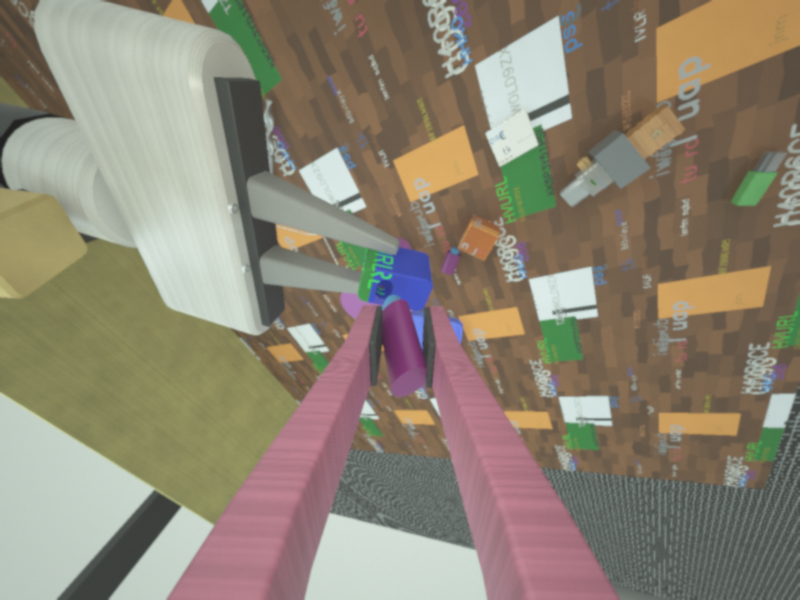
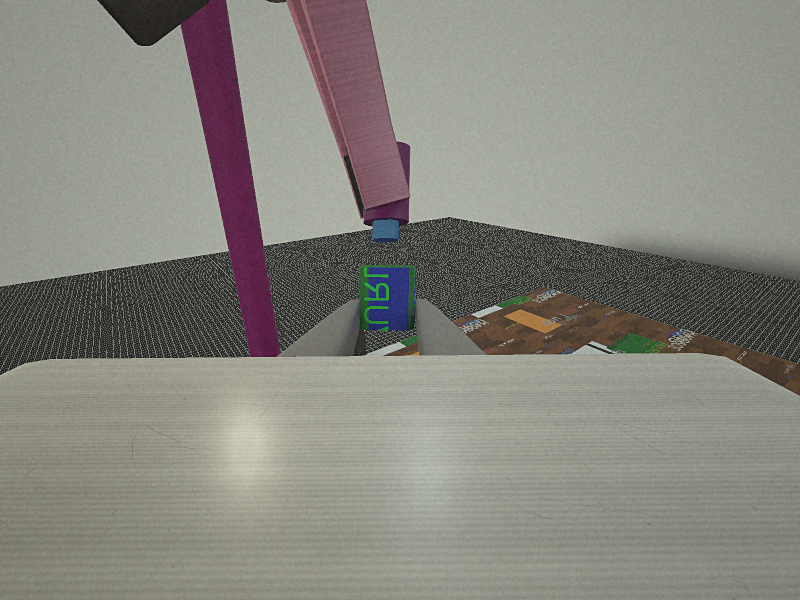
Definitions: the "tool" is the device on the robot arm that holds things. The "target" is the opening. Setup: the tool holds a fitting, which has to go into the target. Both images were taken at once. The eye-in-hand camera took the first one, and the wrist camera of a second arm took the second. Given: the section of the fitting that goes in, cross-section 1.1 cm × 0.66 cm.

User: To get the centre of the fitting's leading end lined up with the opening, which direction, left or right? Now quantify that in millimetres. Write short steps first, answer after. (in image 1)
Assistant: Leading end at [390, 303], opening at [384, 289]
Gap along the axis ≈ 10.3 mm
Pushed straight in, it lands at [391, 288]
Its miss has a component of 7.3 px right
Scale that way ≈ 2.12 px/mm
Offset = 7.3 / 2.12 = 3.4 mm
Answer: 3.4 mm left
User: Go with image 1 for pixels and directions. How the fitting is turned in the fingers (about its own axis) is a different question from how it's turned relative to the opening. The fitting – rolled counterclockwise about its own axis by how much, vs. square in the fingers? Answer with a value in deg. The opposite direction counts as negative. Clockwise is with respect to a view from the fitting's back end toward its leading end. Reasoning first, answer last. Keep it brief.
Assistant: Across its leading end, its midline runs from [384, 302] to [397, 304]
Square in the fingers, that would run from [384, 304] to [397, 302]
So it's rolled about 23° clockwise
Answer: -23
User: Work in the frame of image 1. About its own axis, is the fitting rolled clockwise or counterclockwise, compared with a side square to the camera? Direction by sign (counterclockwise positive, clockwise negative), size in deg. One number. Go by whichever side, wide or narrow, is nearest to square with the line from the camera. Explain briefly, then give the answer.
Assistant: Across its leading end, its midline runs from [384, 302] to [397, 304]
Square to the camera, that would run from [384, 304] to [397, 301]
So it's rolled about 32° clockwise
Answer: -32
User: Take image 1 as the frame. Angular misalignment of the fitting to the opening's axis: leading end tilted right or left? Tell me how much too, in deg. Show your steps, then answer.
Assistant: Leading end at [390, 303]
30 mm back along its center line: [404, 360]
If it were straight, that would be at [388, 358]
The difference has a component of 16.5 px right
At about 2.74 px/mm, that's 16.5 / 2.74 = 6.0 mm
Its back end leans asin(6.0 / 30) = 12° that way, so its leading end points left
Answer: 12° left
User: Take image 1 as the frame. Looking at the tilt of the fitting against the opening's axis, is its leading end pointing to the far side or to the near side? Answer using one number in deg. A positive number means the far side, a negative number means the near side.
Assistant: -2
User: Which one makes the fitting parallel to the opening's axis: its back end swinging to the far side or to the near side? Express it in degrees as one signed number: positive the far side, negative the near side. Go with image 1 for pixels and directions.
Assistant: -2
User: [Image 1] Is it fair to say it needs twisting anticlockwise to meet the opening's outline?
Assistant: Yes
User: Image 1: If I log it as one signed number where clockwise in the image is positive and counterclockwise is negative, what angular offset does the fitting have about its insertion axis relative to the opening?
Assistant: 9°
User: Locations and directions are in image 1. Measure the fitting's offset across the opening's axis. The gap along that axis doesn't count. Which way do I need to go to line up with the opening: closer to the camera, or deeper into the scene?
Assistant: Deeper into the scene.
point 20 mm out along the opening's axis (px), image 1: [381, 319]
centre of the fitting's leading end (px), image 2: [385, 240]
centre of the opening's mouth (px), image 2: [388, 265]
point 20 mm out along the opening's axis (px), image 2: [388, 214]
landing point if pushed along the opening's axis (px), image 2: [385, 265]
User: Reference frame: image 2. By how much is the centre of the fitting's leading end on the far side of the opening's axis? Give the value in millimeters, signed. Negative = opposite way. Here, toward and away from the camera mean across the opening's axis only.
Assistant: 3.4
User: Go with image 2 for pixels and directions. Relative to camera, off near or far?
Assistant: Far
